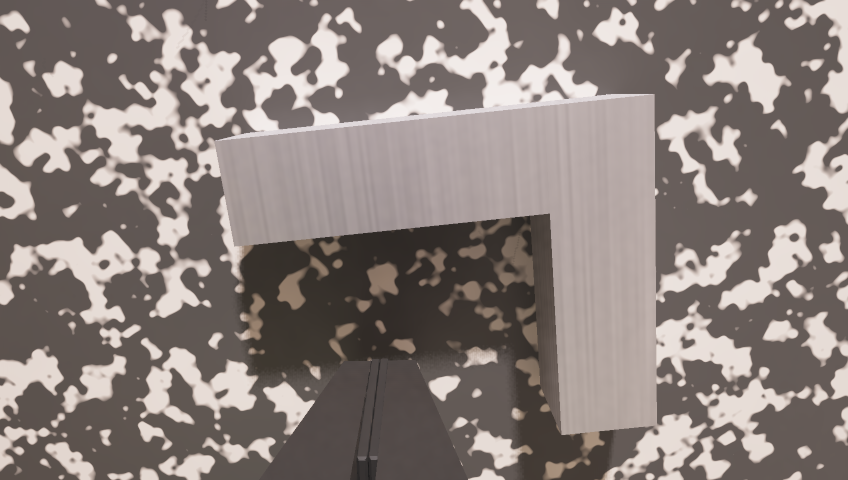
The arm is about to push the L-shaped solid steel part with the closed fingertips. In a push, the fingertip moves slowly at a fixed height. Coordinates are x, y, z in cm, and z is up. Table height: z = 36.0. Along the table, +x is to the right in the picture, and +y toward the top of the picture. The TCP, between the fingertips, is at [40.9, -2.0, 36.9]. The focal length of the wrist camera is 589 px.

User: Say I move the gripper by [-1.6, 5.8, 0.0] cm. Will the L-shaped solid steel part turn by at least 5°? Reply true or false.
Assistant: true

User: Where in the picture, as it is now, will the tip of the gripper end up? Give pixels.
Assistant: [308, 148]

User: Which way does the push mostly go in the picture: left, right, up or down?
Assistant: up

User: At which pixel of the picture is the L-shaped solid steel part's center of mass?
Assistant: [496, 219]

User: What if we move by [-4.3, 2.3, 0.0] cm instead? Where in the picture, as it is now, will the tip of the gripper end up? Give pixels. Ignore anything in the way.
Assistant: [203, 291]

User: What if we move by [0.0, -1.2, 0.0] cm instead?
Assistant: [381, 418]

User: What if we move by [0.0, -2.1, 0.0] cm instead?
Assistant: [382, 450]
